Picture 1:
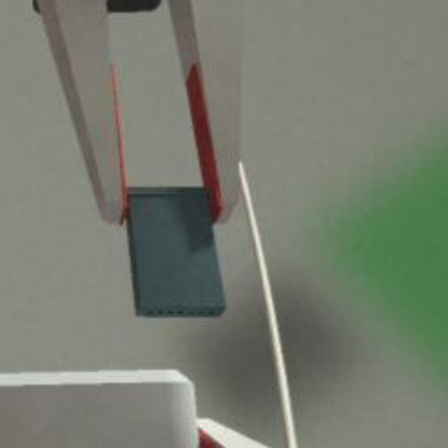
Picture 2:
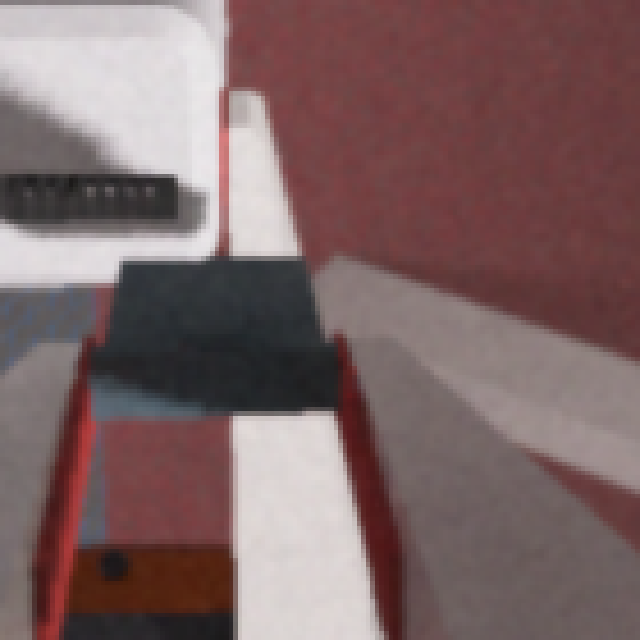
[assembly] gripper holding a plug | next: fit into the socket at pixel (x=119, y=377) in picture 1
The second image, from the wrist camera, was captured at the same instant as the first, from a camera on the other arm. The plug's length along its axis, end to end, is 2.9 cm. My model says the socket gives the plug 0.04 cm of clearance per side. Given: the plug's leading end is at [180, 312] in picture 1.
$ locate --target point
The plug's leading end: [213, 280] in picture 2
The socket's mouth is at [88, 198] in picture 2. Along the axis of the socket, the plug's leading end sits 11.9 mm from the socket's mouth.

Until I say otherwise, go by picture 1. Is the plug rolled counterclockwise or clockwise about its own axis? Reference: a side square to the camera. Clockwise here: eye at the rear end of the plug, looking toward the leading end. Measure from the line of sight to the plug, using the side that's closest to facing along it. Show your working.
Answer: Across its leading end, its midline runs from [137, 312] to [224, 312]
Square to the camera, that would run from [136, 317] to [226, 307]
So it's rolled about 16° counterclockwise
So: Counterclockwise
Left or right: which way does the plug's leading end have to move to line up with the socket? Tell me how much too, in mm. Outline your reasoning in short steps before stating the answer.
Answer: Leading end at [180, 312], socket at [119, 377]
Gap along the axis ≈ 11.9 mm
Pushed straight in, it lands at [186, 373]
Its miss has a component of 67.1 px right
Scale that way ≈ 5.31 px/mm
Offset = 67.1 / 5.31 = 12.6 mm
So: Left, 12.6 mm
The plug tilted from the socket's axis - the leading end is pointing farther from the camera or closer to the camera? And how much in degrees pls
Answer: Closer, 12°
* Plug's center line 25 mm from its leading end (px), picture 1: [166, 207]
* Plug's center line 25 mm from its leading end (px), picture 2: [214, 368]
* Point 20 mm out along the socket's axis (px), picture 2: [67, 297]
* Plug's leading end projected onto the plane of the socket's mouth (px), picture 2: [215, 222]
